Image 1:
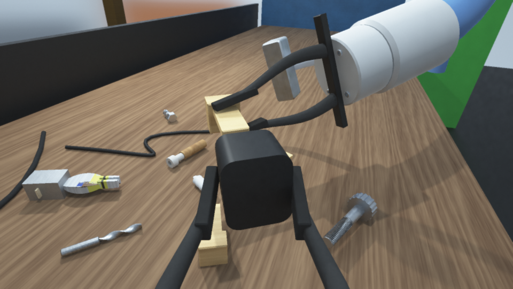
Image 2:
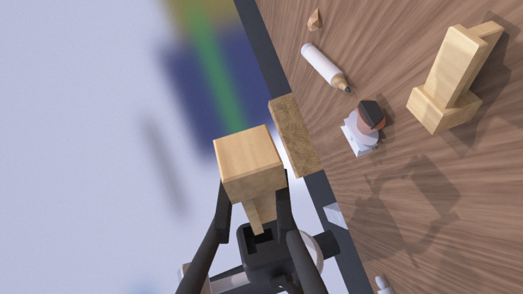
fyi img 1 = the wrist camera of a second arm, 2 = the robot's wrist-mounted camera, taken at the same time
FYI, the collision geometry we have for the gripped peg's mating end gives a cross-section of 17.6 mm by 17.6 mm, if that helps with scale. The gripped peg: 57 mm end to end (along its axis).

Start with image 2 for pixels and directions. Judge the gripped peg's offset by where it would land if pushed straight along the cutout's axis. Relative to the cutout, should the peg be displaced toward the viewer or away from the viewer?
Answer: Away from the viewer
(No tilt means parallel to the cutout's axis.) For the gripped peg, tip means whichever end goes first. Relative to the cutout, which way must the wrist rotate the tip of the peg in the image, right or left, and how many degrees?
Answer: Left, 5.4 degrees
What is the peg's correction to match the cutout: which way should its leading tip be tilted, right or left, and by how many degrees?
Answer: Left, 5.4 degrees
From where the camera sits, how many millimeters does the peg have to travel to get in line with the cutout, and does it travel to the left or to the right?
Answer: 6.0 mm, to the left
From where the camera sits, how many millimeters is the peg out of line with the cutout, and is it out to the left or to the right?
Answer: 6.0 mm, to the right
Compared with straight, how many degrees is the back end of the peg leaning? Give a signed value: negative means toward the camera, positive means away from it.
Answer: +3.5°
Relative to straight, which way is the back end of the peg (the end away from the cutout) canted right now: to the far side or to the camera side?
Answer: Far side
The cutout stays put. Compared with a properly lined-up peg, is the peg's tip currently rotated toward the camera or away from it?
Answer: The tip is rotated 3.5° toward the camera.
